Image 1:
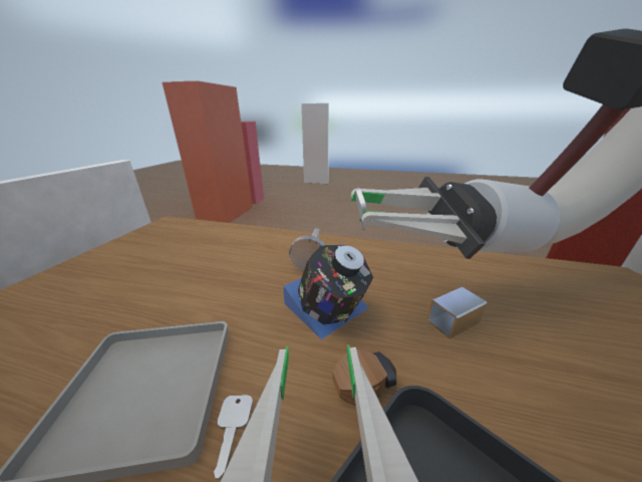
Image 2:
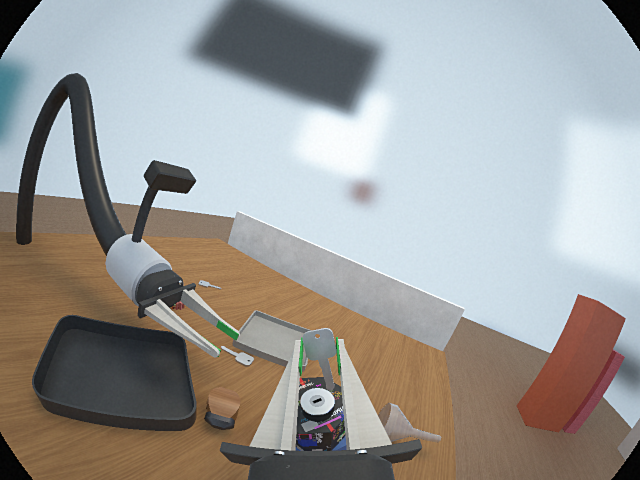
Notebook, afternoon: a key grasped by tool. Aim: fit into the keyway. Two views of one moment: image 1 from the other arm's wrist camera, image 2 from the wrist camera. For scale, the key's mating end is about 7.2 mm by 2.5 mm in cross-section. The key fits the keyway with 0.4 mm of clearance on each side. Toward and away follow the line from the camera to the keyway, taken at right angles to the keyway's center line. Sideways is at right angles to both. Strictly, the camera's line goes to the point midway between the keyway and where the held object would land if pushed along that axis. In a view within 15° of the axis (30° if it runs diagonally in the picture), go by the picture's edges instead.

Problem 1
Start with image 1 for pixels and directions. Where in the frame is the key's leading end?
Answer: (363, 229)
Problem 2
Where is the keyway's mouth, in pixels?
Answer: (349, 256)
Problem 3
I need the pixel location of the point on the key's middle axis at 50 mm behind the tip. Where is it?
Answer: (360, 197)
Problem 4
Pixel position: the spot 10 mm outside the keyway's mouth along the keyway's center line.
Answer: (353, 249)
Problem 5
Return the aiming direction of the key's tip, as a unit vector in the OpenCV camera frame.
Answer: [0.18, 0.47, 0.87]
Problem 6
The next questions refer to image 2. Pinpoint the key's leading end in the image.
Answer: (330, 390)
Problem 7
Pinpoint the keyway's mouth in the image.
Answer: (317, 400)
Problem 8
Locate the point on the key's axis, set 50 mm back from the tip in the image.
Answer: (316, 330)
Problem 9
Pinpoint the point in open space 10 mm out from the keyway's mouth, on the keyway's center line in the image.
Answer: (316, 394)
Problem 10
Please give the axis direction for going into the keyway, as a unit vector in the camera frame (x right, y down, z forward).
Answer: [0.01, 0.94, 0.34]
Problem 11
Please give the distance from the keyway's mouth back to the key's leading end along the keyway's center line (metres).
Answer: 0.0273 m
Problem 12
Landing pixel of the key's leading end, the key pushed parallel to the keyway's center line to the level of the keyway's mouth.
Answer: (330, 407)
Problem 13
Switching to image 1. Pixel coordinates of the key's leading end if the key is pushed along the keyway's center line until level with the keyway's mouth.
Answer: (353, 248)
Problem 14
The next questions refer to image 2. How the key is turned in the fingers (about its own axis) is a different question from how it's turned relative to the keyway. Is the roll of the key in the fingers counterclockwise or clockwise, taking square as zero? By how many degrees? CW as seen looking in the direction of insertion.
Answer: Can't tell exactly from this view: somewhere between 30° clockwise and 6° counterclockwise. I'd look again from closer, or from another side.
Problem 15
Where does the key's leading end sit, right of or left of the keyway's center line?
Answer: right
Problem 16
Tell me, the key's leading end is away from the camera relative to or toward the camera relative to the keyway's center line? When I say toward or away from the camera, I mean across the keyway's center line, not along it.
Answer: toward
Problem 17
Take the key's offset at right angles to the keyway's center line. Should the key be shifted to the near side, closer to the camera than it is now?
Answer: No
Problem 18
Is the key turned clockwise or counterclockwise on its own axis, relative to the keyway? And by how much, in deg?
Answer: Hard to tell from this view: somewhere between 32° clockwise and 4° counterclockwise. I'd look again from closer, or from another side.
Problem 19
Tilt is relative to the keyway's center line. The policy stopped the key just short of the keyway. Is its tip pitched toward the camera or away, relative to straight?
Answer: Its tip is pitched toward the camera.
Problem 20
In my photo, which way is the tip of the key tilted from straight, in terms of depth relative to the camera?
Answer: Toward the camera
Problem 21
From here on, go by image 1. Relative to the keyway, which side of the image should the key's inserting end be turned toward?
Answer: Left
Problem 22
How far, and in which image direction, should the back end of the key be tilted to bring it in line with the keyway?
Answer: 15° to the right
